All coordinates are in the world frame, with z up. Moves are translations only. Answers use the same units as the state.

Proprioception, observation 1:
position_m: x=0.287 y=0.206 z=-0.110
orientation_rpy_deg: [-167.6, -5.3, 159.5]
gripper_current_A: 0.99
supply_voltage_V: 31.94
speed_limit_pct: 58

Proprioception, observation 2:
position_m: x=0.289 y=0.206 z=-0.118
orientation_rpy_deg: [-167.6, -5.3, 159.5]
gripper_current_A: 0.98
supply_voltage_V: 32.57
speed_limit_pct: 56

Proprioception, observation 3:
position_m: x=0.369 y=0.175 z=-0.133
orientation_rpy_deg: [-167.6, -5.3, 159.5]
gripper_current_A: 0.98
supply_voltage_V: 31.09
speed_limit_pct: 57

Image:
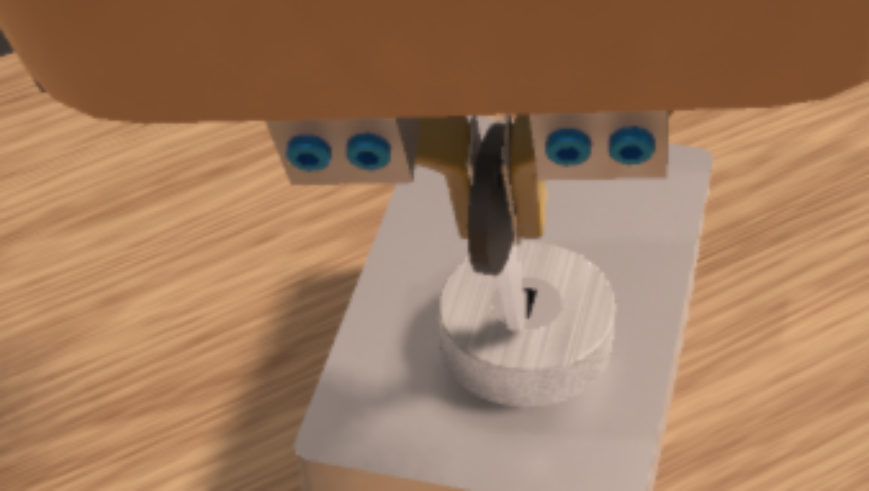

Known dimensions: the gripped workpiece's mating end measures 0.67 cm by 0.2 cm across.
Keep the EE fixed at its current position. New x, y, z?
x=0.369 y=0.175 z=-0.133
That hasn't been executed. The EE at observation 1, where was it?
x=0.287 y=0.206 z=-0.110
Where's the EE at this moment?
x=0.369 y=0.175 z=-0.133
